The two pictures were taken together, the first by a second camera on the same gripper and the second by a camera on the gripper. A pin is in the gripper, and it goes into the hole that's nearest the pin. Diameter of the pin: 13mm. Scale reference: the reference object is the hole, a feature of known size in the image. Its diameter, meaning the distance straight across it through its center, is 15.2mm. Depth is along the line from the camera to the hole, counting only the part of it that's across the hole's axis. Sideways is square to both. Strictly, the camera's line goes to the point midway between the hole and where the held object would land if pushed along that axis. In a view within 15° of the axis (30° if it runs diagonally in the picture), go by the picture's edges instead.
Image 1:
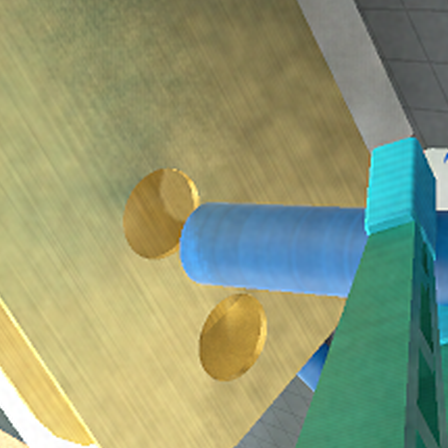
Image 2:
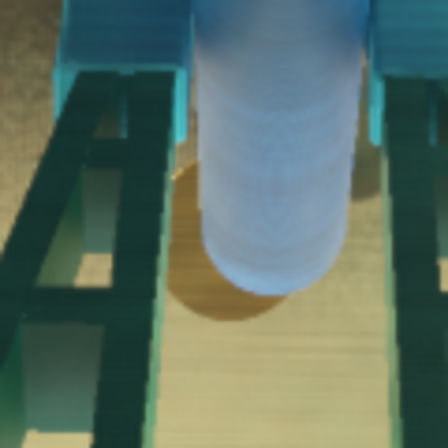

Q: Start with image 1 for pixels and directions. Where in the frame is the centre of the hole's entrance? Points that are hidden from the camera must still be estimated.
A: [162, 213]
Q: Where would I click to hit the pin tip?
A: [208, 242]
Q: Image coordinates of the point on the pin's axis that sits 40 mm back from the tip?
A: [410, 255]
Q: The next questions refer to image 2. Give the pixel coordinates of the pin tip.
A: [273, 220]
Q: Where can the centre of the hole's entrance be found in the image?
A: [231, 234]
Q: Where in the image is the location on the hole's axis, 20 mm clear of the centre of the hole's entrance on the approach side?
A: [227, 200]
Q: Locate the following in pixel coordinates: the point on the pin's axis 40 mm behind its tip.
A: [279, 36]
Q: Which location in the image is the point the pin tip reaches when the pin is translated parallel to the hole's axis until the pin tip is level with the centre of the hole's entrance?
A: [273, 236]
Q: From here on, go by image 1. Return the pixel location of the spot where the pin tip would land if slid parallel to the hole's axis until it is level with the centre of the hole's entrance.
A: [171, 232]
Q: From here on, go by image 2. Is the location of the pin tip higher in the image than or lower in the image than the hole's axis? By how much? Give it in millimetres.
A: 0 mm
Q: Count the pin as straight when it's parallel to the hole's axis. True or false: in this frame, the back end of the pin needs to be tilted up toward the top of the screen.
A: False
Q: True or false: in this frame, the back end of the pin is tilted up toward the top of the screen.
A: True
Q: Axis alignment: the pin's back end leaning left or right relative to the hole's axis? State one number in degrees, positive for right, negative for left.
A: +1
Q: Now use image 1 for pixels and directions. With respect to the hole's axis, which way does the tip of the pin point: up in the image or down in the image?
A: down
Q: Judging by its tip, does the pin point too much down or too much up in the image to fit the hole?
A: down
